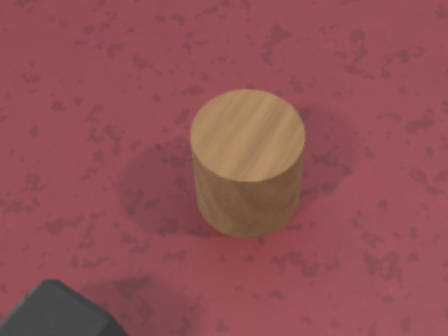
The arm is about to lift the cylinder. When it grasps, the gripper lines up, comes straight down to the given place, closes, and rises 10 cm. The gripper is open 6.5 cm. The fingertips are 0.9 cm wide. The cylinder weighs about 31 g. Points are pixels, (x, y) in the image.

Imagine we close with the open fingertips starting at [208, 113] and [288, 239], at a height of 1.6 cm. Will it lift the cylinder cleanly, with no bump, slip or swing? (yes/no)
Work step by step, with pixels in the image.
Way in: clear.
The fingers overlap it by 2.4 cm from their tips.
Width at the pads: 4.0 cm
Once gripped, the pads press on it head-on.
Weight: about 31 g
Center of mass: [247, 165], 0.1 cm horizontally from the middle of where it's gripped
The pads can hold that.
Answer: yes
